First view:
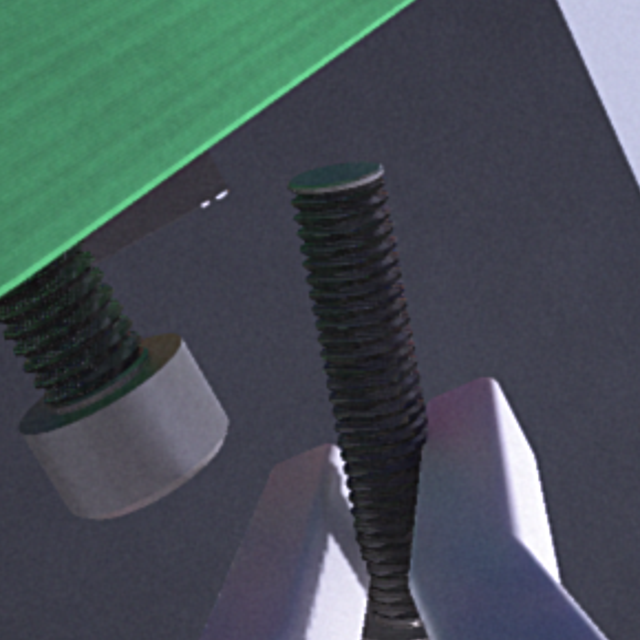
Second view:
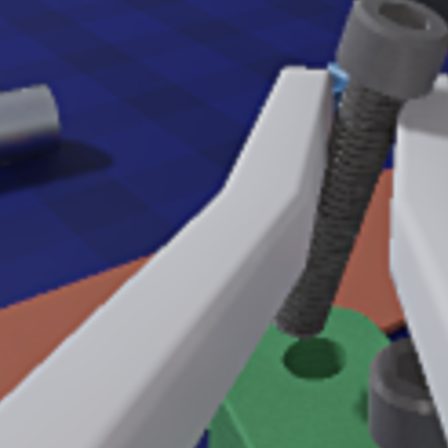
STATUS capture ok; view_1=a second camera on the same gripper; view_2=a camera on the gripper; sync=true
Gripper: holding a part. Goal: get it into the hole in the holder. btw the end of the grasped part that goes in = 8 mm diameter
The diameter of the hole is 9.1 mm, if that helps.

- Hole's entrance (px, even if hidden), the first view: (262, 64)
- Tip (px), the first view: (334, 173)
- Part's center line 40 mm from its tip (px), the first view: (417, 617)
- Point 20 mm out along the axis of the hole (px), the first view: (372, 276)
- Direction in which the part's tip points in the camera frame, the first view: [-0.15, -0.95, -0.28]
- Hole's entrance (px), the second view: (315, 358)
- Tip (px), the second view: (296, 318)
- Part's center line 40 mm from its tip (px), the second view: (388, 61)
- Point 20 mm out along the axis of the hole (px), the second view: (317, 232)
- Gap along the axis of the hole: 9.6 mm
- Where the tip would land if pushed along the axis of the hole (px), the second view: (296, 378)
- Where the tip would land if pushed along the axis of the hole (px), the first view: (279, 64)
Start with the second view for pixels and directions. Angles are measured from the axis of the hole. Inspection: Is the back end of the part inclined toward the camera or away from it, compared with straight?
The back end is inclined 5° toward the camera.
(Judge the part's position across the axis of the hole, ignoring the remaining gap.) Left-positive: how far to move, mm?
-2.6 mm
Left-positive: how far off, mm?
2.6 mm
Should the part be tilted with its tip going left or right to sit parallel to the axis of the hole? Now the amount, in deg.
Right, 16°
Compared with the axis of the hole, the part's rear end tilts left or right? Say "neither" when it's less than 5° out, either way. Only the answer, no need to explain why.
Right
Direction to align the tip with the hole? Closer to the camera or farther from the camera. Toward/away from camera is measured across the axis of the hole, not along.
Farther
